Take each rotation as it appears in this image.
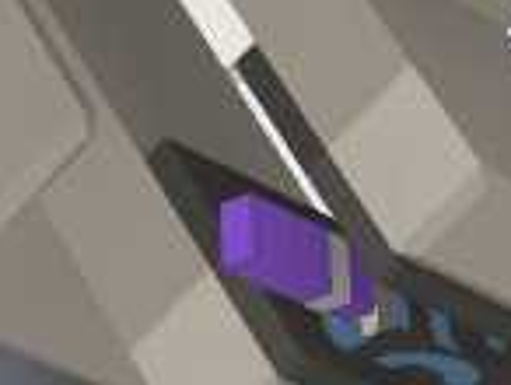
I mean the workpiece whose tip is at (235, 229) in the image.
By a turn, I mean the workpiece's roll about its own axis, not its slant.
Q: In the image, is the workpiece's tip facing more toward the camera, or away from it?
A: Toward
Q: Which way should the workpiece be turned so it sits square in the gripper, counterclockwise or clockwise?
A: Counterclockwise
